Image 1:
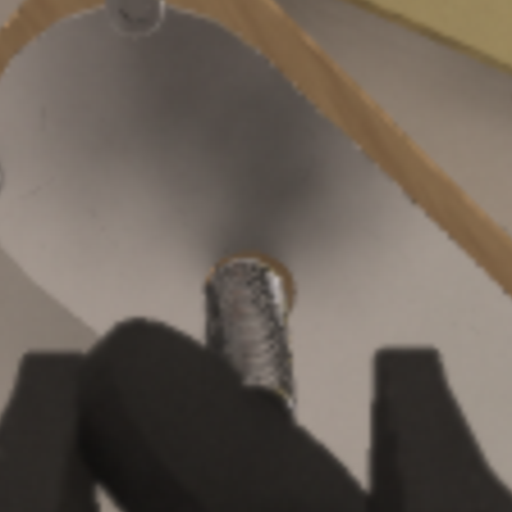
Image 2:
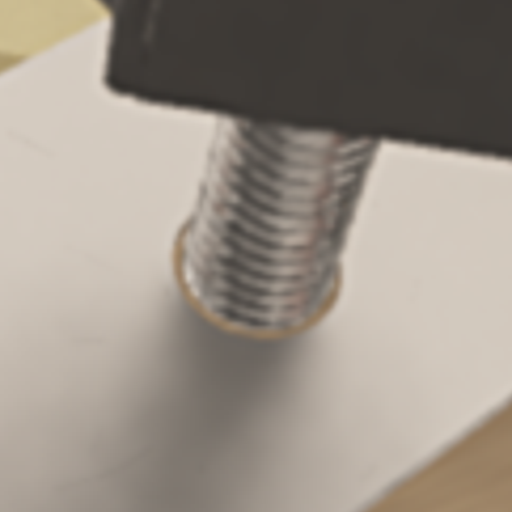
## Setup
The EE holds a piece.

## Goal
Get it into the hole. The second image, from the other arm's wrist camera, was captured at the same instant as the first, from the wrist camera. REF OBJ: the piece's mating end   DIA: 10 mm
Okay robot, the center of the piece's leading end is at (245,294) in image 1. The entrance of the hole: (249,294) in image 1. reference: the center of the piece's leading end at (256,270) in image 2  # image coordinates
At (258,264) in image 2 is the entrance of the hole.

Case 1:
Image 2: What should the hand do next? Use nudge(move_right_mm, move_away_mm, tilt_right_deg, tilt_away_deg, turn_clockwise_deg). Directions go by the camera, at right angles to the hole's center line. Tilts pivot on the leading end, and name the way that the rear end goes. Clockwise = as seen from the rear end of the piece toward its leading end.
nudge(0.0, 0.6, 0, 0, 0)
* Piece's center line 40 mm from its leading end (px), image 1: (251,475)
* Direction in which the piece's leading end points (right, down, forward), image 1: [-0.03, -0.51, 0.86]
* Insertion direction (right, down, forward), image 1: [-0.03, -0.51, 0.86]
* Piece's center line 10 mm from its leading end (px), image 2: (285,174)
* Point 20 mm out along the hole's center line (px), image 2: (318,64)
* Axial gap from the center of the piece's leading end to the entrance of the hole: 0.1 mm
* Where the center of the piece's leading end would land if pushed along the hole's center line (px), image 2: (256,271)
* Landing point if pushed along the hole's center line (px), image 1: (245,293)
